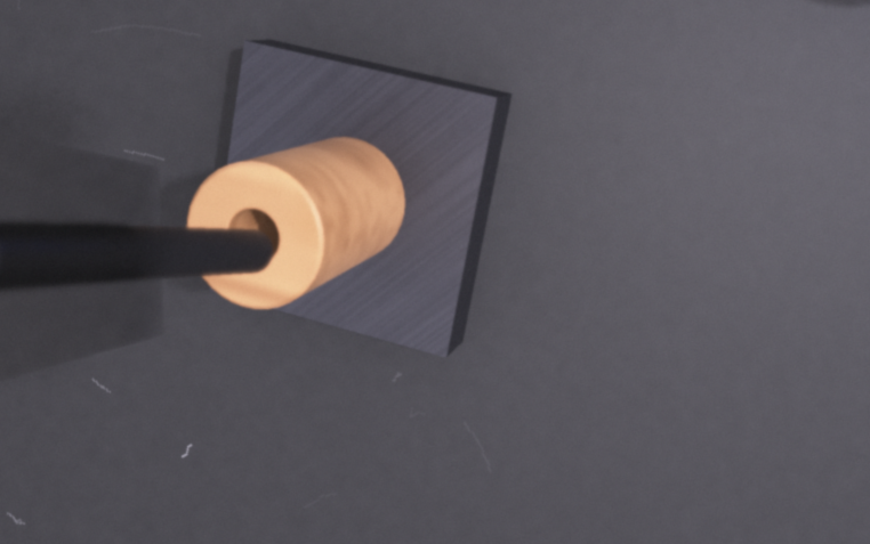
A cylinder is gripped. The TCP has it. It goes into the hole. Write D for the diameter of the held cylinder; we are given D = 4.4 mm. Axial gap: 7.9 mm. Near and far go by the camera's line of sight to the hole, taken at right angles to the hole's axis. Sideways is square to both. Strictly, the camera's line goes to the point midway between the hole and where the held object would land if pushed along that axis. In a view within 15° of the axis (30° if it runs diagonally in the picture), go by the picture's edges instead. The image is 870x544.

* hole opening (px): (252, 236)
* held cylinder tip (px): (252, 251)
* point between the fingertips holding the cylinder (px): (124, 251)
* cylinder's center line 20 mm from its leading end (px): (143, 252)
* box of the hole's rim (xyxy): [226, 208, 278, 264]
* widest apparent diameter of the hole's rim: 57 px
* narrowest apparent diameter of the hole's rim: 51 px
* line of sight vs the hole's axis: 29°
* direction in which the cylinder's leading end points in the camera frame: [0.25, 0.01, 0.97]
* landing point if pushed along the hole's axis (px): (287, 236)
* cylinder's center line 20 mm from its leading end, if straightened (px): (141, 298)
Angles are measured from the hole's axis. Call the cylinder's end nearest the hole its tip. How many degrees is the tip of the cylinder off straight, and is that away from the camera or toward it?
5°, away from the camera
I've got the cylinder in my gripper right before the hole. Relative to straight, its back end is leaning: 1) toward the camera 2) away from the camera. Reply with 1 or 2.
1
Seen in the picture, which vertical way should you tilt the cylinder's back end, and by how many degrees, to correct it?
Down, 10°
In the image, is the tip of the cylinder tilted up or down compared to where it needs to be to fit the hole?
down
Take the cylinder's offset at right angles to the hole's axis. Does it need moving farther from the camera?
Yes.
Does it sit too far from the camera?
No.
